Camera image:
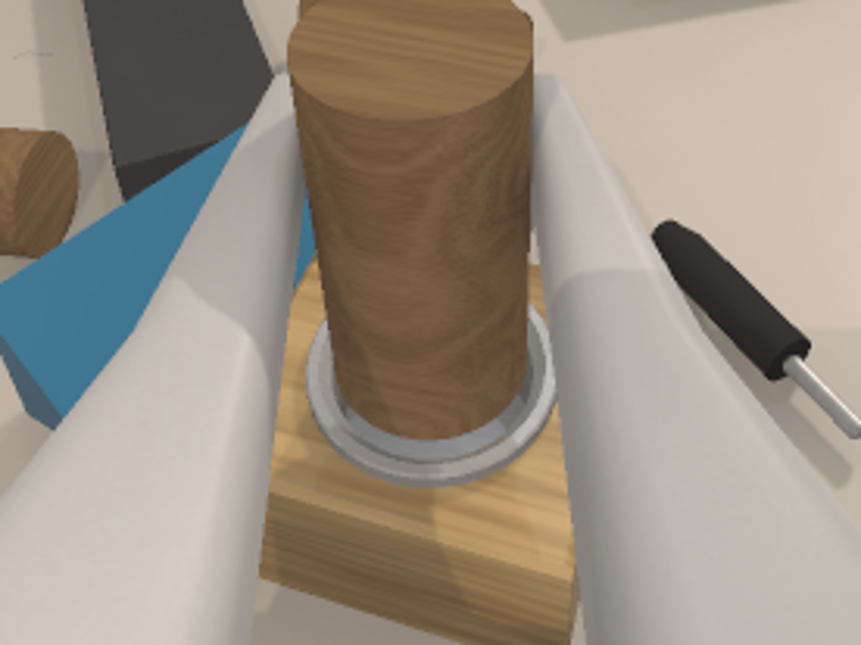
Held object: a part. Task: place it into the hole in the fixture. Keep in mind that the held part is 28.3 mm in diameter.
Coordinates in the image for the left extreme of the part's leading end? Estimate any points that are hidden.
(334, 360)
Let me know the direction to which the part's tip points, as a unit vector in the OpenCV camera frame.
[0.05, 0.81, 0.59]
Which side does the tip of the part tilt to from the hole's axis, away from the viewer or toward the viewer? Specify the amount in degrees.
0 deg
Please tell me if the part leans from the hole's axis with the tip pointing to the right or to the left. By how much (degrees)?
0 deg
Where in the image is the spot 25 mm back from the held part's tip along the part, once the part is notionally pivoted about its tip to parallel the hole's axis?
(422, 235)
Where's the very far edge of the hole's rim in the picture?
(426, 282)
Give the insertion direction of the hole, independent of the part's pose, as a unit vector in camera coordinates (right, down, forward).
[0.05, 0.81, 0.59]
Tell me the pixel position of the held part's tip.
(430, 354)
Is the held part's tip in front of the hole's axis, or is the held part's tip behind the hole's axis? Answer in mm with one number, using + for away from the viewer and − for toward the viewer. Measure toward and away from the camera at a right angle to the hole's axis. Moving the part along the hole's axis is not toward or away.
-9.5
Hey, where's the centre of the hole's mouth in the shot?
(431, 360)
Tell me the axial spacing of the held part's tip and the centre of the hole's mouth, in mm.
14.1 mm
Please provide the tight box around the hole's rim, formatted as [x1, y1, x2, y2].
[330, 282, 532, 451]
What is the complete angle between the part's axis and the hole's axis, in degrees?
0 deg
